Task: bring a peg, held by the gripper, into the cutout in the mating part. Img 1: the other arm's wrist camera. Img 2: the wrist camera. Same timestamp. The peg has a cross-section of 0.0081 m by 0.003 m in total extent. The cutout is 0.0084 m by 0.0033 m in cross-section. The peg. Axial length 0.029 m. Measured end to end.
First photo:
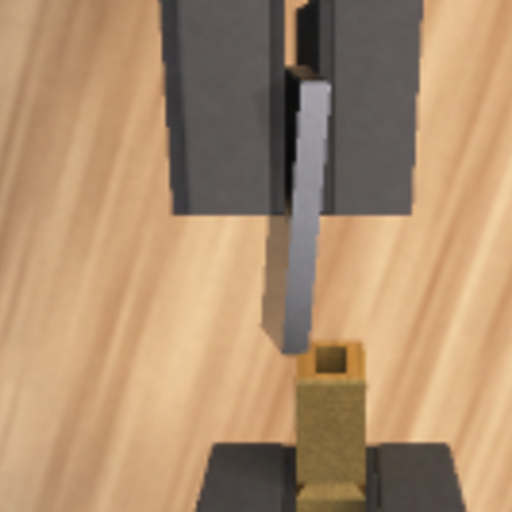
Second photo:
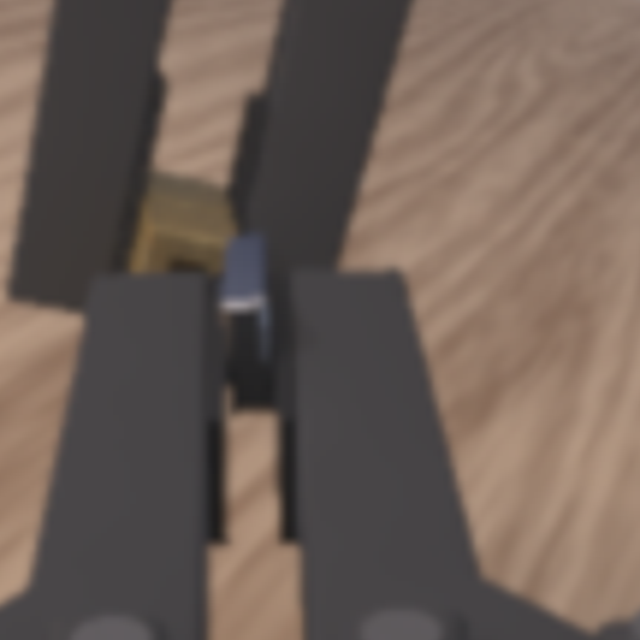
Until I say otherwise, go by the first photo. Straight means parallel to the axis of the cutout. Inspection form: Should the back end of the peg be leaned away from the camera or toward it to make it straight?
The back end should be leaned 1.6° away from the camera.
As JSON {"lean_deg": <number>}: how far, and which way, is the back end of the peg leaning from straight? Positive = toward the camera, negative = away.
{"lean_deg": 1.6}
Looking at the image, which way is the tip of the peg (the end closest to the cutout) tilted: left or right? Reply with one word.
left
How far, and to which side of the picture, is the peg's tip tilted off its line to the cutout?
4.6° to the left
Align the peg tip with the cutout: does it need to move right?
yes
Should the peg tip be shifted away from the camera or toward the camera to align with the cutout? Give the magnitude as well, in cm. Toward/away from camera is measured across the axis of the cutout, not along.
away, 0.39 cm
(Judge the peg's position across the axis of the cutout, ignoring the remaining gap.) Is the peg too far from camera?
No
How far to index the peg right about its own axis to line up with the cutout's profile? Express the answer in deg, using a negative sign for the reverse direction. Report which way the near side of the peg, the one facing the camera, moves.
-17.9
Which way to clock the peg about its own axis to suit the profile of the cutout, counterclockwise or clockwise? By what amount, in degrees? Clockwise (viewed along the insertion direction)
clockwise, 17.9°
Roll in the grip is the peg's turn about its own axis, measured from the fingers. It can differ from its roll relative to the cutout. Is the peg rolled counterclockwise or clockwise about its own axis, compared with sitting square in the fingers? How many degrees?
counterclockwise, 3.9°
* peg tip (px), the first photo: (284, 342)
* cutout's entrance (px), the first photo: (330, 359)
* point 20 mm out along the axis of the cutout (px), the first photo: (330, 178)
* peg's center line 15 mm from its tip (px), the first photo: (294, 205)
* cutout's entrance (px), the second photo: (178, 309)
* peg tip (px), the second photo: (250, 284)
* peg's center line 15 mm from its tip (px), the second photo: (249, 320)
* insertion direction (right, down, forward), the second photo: [-0.09, -0.19, 0.98]
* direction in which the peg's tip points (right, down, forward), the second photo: [-0.02, -0.14, 0.99]
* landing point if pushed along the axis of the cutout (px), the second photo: (247, 274)
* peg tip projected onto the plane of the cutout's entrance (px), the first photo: (284, 371)
